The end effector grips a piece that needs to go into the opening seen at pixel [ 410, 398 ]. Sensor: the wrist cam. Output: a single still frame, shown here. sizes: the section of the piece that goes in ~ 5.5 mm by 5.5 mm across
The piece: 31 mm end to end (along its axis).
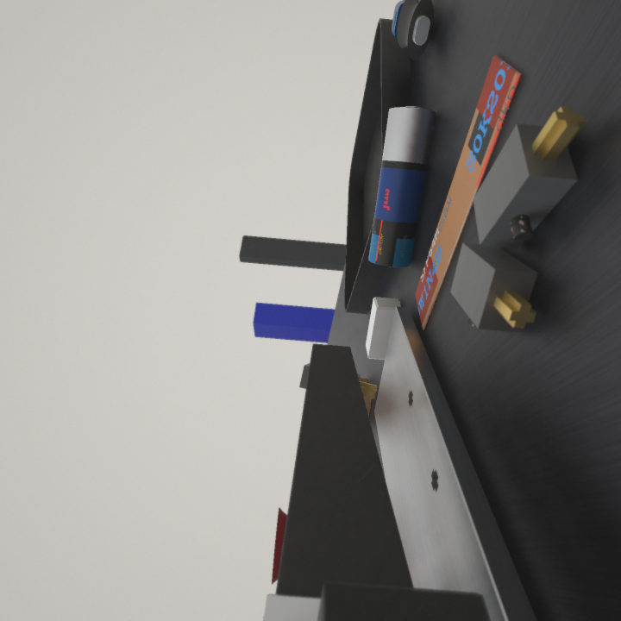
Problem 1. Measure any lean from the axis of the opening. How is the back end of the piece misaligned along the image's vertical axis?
Tilted up
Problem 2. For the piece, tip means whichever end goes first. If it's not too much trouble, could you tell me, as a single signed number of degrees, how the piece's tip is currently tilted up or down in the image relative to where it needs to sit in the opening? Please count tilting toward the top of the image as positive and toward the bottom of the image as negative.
-9.6°
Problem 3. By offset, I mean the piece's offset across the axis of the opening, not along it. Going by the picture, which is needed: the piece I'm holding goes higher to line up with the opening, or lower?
lower
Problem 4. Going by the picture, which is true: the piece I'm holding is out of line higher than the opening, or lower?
higher
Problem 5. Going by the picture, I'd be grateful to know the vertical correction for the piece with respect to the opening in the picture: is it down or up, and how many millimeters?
Down, 1.3 mm
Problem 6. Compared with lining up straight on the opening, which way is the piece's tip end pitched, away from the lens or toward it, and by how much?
Toward the lens, 11.4°
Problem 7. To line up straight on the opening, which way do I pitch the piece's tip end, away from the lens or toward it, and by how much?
Away from the lens, 11.4°
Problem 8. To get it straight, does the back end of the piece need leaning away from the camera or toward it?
Toward the camera
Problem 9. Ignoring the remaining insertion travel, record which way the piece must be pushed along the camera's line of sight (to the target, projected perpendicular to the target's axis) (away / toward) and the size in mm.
Toward, 14.1 mm
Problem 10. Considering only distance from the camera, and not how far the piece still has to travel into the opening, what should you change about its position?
Move it closer to the camera
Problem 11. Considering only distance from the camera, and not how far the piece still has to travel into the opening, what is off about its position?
It is too far from the camera
